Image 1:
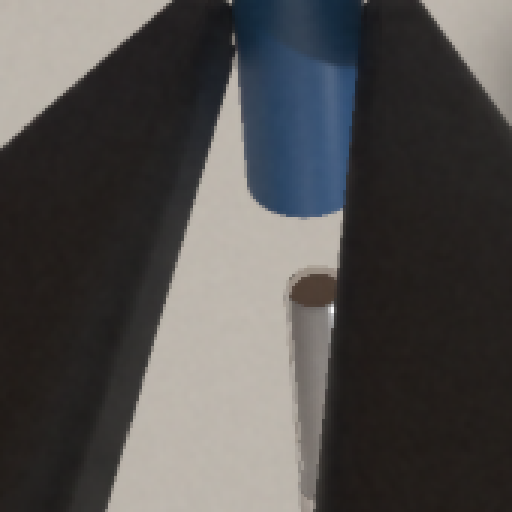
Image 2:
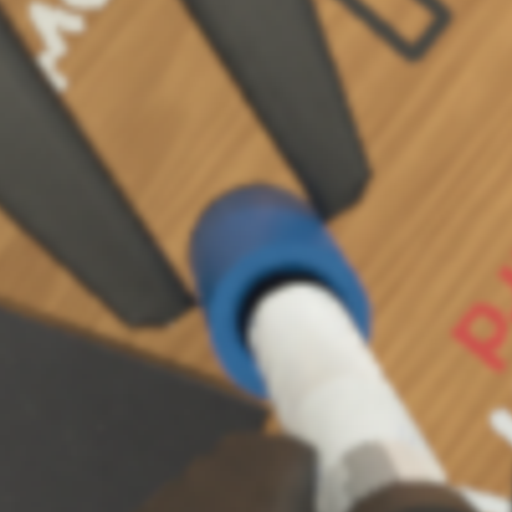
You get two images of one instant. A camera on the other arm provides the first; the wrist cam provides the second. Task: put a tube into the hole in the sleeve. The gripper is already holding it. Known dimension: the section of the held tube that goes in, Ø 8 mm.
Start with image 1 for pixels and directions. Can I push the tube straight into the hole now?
No. Move the tube 2.2 mm away from the camera. Then slide it straight in.
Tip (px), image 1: (317, 286)
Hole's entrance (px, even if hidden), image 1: (307, 177)
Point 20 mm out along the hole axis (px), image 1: (314, 301)
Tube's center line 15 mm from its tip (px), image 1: (322, 372)
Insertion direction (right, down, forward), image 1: [0.00, -0.82, -0.57]
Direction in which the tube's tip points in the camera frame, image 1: [-0.01, -0.82, -0.57]
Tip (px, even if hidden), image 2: (299, 333)
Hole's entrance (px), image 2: (291, 323)
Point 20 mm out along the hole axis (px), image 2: (313, 371)
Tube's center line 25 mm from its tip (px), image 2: (333, 401)
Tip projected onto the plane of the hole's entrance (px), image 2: (283, 298)
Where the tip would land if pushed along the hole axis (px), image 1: (311, 189)
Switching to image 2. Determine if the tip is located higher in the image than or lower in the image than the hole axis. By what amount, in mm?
2.2 mm higher
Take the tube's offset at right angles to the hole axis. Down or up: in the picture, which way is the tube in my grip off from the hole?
up
